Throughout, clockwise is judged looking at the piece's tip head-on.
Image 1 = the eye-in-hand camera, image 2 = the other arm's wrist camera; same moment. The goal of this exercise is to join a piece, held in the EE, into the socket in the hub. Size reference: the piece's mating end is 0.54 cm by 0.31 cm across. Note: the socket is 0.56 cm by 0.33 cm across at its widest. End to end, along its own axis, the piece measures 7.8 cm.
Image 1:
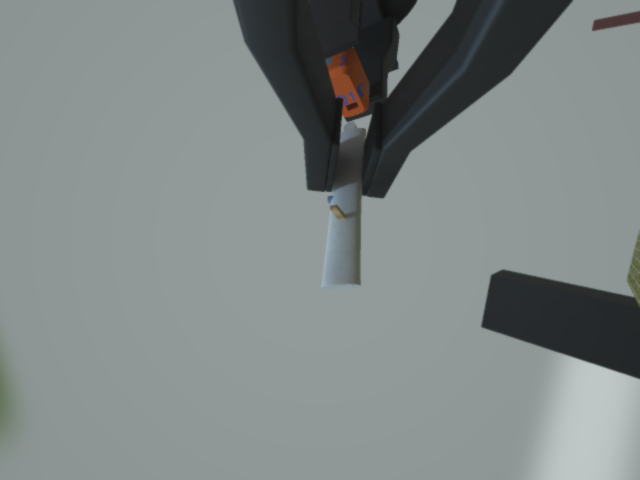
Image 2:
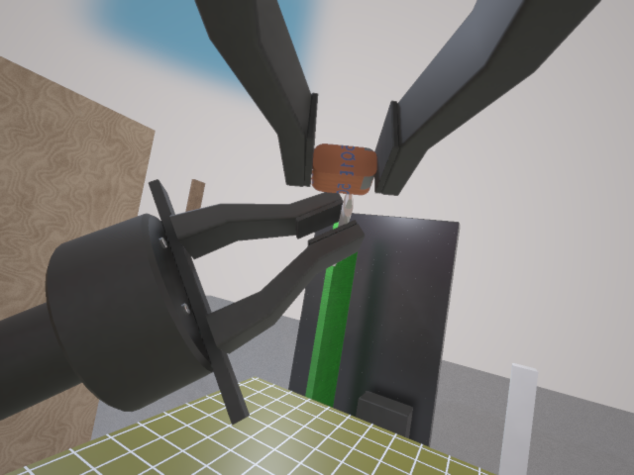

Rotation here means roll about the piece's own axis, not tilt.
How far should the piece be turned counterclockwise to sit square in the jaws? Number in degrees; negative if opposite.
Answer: 31.3
